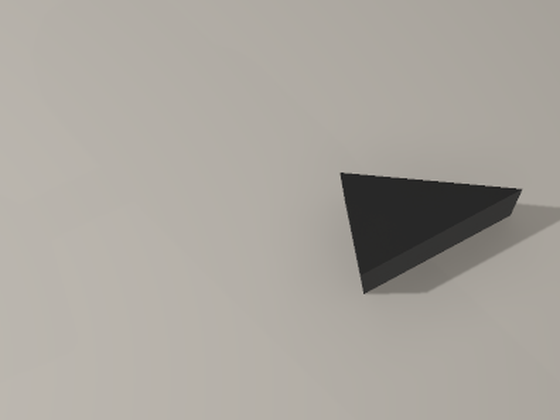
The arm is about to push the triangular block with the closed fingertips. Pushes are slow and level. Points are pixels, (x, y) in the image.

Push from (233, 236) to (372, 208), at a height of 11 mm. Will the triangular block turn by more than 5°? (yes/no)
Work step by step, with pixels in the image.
In the image, it goes mostly right.
The center of mass is at (407, 224). Projected to the push's height, it's at (406, 229).
The push's line passes above the center of mass.
Pushing right, above the center of mass, turns it clockwise.
Answer: yes
